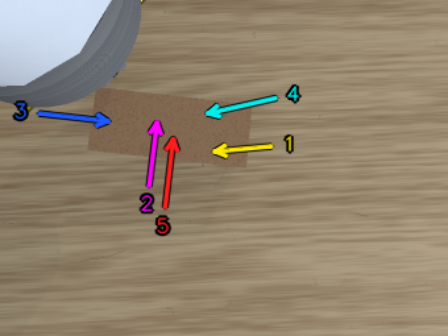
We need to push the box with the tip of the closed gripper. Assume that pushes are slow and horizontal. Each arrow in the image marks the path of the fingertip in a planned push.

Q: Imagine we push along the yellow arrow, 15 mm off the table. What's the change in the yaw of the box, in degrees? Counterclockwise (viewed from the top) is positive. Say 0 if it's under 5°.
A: -19
